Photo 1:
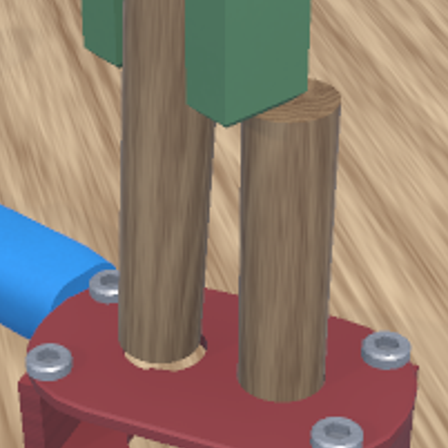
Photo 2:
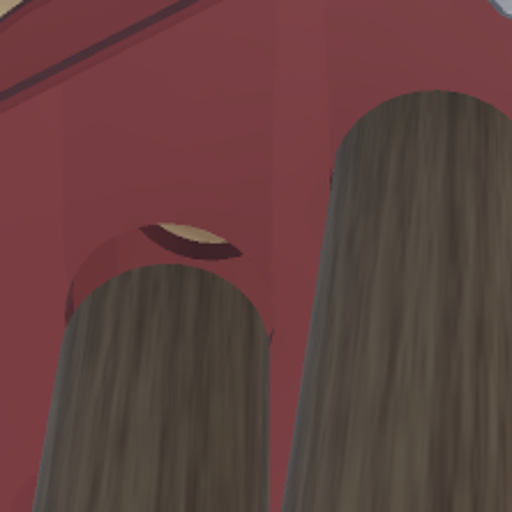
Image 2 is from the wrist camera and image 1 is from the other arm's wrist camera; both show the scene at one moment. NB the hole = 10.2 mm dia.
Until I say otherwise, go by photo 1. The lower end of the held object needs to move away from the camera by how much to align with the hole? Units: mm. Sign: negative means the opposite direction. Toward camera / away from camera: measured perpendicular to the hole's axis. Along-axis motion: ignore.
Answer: 1
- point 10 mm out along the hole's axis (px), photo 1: (163, 277)
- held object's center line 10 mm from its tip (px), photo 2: (154, 487)
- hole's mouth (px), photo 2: (169, 319)
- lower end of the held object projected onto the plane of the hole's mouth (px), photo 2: (171, 334)
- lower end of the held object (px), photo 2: (165, 357)
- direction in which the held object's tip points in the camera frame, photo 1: [0.06, 0.72, 0.69]
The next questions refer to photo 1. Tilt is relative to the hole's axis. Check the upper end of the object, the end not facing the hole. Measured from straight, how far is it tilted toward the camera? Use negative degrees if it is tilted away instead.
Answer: 5°
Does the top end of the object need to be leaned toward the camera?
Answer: No
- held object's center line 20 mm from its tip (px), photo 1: (164, 200)
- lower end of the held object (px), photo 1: (159, 335)
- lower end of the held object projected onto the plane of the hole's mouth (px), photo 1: (159, 349)
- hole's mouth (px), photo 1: (164, 346)
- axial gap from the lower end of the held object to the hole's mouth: 2 mm
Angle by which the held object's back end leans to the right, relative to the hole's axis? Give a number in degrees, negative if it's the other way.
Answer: 3
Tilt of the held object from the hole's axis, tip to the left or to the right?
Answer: left
